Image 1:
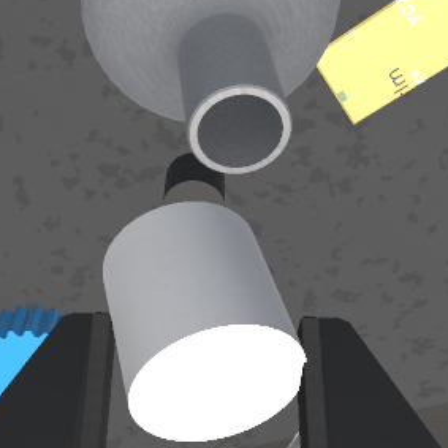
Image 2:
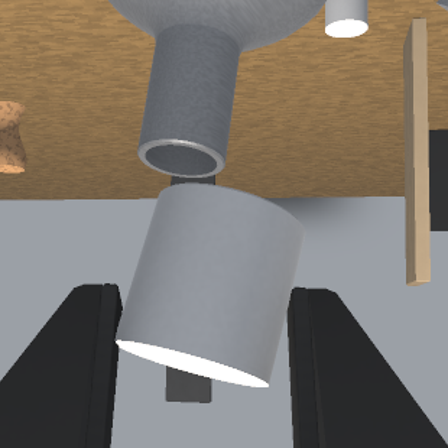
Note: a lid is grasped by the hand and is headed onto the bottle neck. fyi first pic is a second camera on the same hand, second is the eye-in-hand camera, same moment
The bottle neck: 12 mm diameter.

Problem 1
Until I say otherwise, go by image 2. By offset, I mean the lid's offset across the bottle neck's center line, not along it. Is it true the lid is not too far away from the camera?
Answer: Yes
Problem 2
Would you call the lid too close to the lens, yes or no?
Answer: Yes
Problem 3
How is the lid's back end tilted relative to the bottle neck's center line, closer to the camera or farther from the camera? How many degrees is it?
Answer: 1° farther
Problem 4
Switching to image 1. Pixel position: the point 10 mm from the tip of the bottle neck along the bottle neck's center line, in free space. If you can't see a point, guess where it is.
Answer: [252, 186]
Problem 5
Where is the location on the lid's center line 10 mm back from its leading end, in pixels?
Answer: [200, 326]
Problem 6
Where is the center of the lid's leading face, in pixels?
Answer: [180, 261]
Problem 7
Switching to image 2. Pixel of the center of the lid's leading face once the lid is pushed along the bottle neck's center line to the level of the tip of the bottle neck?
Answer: [241, 135]
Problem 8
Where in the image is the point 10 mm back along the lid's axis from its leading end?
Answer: [209, 296]
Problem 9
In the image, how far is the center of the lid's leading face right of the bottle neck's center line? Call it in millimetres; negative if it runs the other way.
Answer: 7
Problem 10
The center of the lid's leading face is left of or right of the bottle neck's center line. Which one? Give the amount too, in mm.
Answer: 7 mm right
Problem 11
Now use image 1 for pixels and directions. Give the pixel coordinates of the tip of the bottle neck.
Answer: [240, 132]
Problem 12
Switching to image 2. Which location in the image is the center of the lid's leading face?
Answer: [231, 215]
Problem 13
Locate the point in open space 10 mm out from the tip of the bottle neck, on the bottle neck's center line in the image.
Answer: [170, 230]
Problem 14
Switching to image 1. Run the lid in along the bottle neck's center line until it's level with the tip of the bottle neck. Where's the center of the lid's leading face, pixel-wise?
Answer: [174, 204]
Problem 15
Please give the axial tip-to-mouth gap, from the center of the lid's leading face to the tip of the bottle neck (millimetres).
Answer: 10
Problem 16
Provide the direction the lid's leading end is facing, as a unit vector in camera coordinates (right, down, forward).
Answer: [-0.23, -0.69, 0.69]
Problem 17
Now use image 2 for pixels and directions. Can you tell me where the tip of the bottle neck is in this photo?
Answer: [181, 160]
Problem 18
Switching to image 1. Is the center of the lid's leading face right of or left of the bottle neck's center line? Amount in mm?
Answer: 9 mm left
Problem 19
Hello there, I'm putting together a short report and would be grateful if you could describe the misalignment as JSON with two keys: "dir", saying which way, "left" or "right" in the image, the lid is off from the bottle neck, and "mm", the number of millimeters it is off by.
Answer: {"dir": "left", "mm": 9}
